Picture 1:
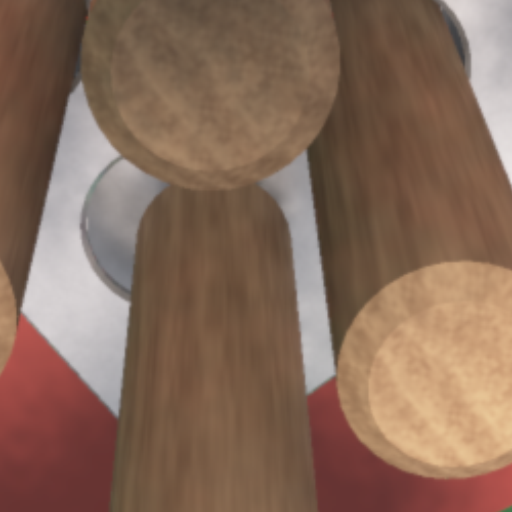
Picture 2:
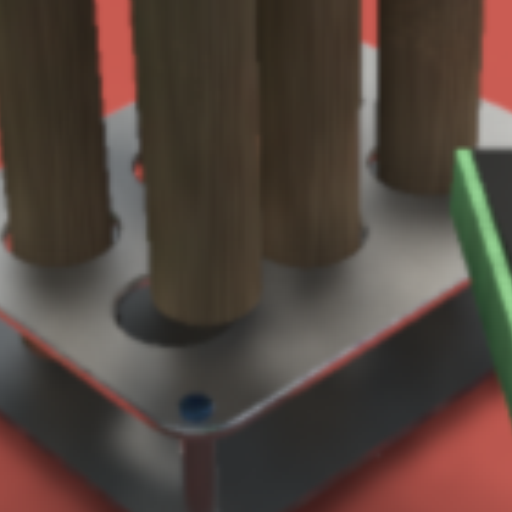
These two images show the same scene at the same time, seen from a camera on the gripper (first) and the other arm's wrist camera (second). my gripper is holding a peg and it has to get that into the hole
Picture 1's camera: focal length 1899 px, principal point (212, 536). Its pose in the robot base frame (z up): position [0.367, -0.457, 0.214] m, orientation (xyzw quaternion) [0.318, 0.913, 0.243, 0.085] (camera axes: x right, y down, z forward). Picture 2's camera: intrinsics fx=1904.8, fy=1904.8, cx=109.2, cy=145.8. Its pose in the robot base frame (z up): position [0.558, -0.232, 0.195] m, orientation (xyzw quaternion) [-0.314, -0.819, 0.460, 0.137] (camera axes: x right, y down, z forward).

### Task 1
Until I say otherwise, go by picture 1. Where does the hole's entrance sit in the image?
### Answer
(170, 229)
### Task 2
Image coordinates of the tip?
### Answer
(213, 240)
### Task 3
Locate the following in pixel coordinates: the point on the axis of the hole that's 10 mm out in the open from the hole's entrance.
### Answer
(168, 264)
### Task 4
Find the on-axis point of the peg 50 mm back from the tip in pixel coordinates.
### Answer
(213, 459)
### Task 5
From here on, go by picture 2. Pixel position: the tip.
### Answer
(206, 300)
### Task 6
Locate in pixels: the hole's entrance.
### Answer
(175, 306)
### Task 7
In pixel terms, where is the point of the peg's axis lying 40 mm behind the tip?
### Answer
(196, 64)
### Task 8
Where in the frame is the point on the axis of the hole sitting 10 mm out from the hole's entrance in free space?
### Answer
(172, 251)
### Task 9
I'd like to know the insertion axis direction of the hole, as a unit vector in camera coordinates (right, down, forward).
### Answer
[0.06, 0.84, 0.54]
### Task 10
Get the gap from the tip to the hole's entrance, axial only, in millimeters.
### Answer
1 mm
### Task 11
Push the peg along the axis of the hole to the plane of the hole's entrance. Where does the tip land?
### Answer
(207, 307)
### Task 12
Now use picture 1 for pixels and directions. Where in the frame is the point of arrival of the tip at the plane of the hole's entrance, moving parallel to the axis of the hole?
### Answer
(213, 235)
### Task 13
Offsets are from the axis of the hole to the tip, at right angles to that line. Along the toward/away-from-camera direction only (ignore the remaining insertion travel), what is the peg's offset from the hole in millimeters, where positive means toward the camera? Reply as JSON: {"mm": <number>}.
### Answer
{"mm": -1}
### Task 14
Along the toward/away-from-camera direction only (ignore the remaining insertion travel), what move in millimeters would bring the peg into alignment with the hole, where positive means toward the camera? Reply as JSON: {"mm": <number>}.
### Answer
{"mm": 1}
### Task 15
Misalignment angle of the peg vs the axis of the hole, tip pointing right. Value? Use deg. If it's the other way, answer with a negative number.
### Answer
0
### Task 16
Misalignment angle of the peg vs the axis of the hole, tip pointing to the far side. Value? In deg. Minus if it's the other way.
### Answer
0
